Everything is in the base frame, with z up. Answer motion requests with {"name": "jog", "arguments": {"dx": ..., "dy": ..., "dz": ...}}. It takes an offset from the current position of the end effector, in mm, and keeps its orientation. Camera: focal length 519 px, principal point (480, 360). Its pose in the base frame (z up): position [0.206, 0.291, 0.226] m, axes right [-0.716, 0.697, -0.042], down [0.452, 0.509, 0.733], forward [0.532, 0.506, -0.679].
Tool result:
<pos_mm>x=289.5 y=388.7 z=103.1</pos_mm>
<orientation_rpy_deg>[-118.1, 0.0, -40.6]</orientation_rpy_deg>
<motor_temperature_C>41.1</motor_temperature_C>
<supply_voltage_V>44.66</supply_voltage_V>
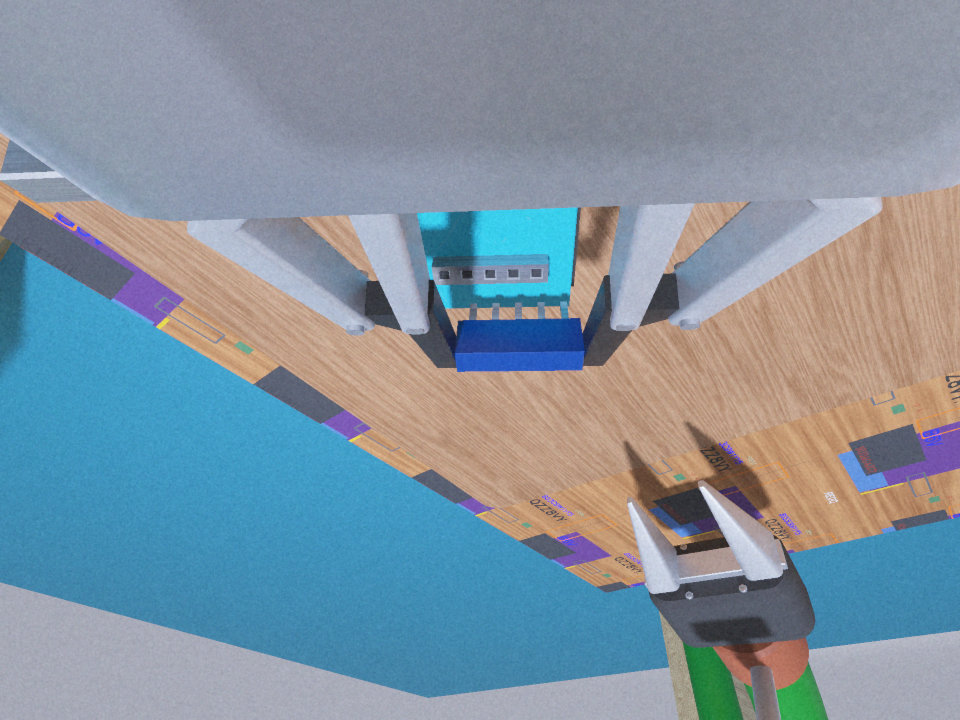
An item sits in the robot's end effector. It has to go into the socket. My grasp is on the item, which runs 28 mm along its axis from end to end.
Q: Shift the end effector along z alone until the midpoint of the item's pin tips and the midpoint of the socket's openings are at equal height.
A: {"name": "jog", "arguments": {"dx": 0.0, "dy": 0.0, "dz": -2.2}}
